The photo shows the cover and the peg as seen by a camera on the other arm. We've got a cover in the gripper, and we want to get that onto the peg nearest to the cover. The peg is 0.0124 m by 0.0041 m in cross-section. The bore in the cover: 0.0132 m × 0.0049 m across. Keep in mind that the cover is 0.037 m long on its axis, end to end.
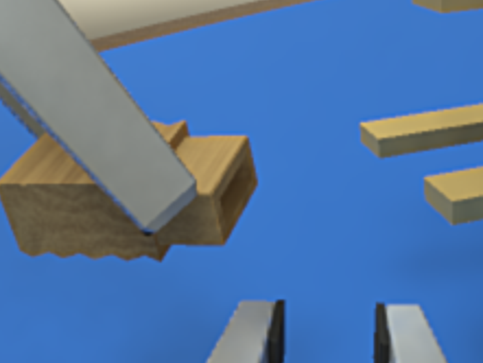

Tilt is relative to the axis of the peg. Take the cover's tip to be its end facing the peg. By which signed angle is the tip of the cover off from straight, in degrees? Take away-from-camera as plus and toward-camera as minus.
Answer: -28°
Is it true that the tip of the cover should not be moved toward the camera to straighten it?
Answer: Yes
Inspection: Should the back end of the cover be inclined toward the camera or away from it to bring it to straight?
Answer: The back end should be inclined 28° toward the camera.
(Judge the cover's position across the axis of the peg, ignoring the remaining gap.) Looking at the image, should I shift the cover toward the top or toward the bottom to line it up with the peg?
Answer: Shift it toward the bottom of the image.
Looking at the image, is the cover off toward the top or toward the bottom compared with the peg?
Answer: It's off toward the top of the image.
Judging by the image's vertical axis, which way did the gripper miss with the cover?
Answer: Up
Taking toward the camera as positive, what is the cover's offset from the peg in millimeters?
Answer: 2.0 mm
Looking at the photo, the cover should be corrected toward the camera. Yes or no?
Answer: No
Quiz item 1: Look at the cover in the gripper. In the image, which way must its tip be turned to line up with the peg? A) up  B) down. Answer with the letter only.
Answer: A
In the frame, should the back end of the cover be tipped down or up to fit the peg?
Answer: down
